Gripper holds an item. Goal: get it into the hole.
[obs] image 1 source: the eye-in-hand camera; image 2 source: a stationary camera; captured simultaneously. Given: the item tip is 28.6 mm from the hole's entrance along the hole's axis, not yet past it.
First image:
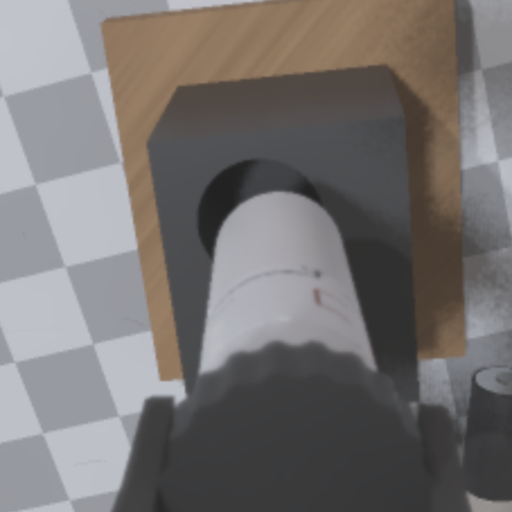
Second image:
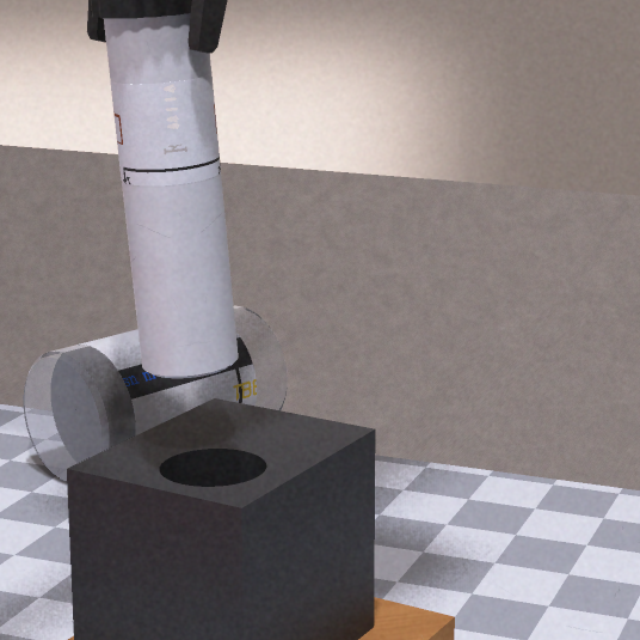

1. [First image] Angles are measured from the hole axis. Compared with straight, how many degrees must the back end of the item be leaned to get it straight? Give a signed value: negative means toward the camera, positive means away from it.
+3.7°
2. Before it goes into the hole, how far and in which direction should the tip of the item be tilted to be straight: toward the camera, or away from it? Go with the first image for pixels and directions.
3.7° toward the camera
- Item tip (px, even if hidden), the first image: [278, 253]
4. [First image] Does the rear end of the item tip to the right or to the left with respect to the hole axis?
Right
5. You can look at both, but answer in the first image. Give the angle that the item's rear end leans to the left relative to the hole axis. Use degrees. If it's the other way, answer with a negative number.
-2.2
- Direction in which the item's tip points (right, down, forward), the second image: [0.06, 0.96, 0.27]
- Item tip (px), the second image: [190, 364]
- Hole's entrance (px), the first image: [260, 222]
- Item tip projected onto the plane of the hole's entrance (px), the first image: [282, 211]
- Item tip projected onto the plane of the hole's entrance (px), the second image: [193, 466]
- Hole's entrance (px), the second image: [213, 467]
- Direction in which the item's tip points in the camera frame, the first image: [0.00, -0.39, 0.92]
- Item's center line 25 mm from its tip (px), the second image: [181, 273]
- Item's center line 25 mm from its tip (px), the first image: [281, 291]
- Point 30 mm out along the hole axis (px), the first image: [254, 268]
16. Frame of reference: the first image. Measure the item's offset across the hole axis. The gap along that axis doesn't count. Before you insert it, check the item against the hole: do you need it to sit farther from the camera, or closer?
Farther
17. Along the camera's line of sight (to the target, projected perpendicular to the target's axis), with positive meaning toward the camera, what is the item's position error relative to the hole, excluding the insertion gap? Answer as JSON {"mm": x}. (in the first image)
{"mm": 3.1}
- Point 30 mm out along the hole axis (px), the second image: [211, 360]
